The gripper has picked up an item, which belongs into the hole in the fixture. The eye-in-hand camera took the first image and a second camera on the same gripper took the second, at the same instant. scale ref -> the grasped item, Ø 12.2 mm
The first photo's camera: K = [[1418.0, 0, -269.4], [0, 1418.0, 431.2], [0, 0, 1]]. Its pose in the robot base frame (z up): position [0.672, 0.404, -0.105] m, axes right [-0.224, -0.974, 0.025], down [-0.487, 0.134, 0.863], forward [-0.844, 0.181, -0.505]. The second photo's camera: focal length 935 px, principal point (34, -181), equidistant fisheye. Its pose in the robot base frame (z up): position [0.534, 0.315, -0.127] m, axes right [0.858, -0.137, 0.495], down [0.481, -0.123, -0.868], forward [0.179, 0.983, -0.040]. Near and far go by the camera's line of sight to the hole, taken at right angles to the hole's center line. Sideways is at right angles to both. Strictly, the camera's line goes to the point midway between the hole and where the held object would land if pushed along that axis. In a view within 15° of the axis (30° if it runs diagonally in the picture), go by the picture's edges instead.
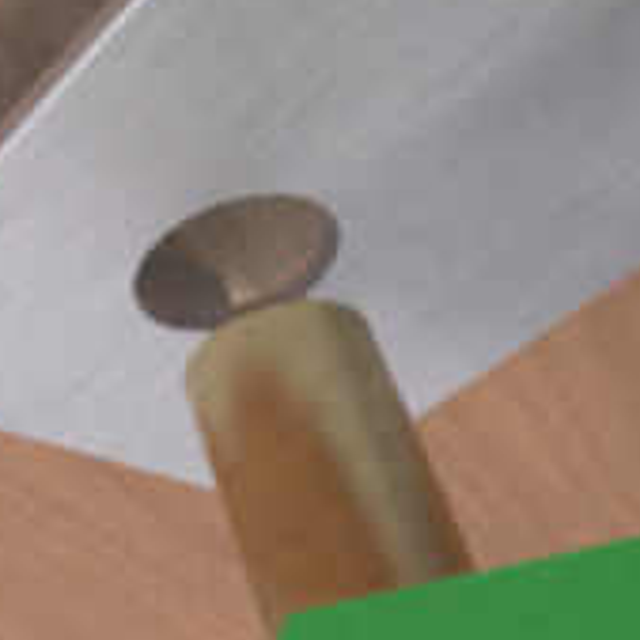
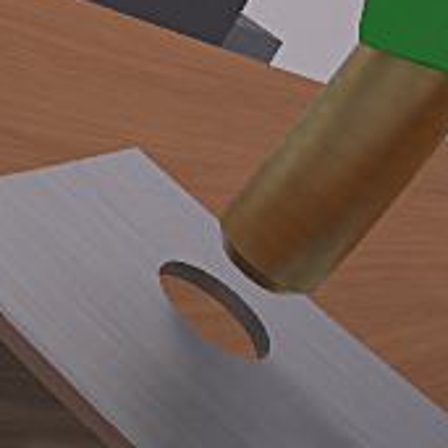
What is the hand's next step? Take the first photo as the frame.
It's lined up and straight, so slide it straight in.
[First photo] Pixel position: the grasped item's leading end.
(267, 338)
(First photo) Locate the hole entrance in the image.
(235, 267)
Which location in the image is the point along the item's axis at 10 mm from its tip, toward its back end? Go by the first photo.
(314, 461)
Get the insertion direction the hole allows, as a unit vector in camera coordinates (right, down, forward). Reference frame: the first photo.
[-0.08, -0.81, 0.58]
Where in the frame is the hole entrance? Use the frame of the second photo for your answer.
(215, 309)
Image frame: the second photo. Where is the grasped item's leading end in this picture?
(256, 265)
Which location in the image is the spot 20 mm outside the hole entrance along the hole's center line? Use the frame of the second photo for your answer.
(347, 158)
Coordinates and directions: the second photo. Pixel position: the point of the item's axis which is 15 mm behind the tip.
(356, 147)
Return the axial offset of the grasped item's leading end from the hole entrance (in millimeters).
6
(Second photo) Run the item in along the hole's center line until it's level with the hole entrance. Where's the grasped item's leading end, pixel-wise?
(214, 310)
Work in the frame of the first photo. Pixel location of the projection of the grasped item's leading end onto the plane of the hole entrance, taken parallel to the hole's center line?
(240, 268)
